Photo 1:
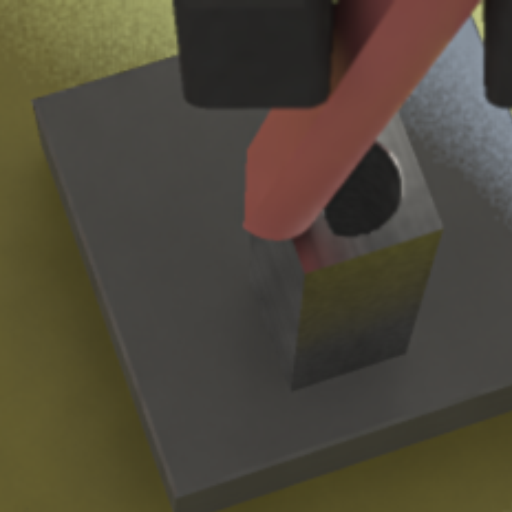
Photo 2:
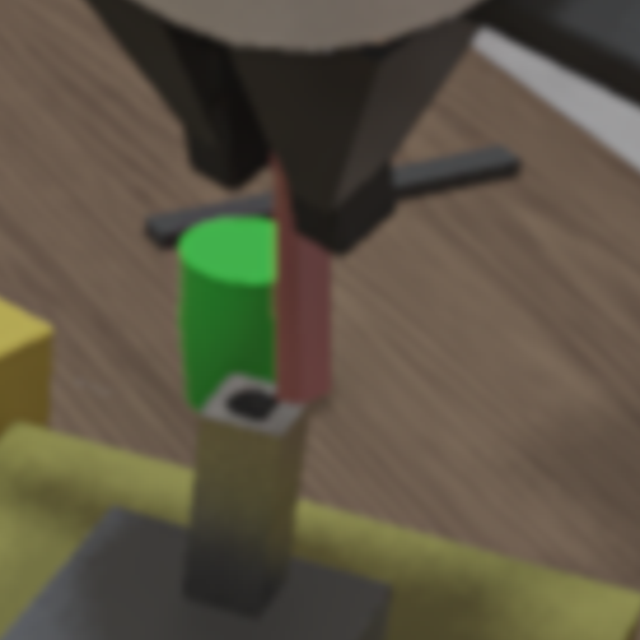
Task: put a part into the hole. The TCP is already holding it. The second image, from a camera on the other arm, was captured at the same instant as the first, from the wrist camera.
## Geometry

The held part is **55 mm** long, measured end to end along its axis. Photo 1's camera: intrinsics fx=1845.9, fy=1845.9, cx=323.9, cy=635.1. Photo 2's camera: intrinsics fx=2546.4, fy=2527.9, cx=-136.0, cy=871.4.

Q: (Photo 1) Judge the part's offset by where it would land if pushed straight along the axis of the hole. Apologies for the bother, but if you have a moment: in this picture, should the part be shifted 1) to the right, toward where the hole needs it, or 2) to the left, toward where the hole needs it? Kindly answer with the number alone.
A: 1

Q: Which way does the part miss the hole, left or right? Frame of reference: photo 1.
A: left

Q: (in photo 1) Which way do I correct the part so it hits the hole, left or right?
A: right

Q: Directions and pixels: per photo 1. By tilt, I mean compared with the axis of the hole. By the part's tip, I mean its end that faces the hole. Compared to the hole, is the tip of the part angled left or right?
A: Left.

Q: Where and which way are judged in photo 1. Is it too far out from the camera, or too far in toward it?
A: Too far in toward the camera, 2.7 mm.

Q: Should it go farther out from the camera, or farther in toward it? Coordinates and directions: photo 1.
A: Farther out from the camera, 2.7 mm.

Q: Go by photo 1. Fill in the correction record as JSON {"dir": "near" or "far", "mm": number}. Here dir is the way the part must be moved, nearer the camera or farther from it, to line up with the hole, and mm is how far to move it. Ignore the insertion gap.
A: {"dir": "far", "mm": 2.7}

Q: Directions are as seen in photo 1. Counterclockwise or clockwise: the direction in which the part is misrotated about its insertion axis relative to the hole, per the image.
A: clockwise

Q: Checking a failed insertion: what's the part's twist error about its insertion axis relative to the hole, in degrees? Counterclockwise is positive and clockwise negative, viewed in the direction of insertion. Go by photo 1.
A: -21.4°

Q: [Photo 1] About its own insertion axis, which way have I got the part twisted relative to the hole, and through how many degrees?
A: Clockwise, through 21.4 degrees.

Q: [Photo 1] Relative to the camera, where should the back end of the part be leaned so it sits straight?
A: Away from the camera

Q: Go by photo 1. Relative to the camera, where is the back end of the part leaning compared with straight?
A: Toward the camera

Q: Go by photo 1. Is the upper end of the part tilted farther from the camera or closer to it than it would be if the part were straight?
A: closer
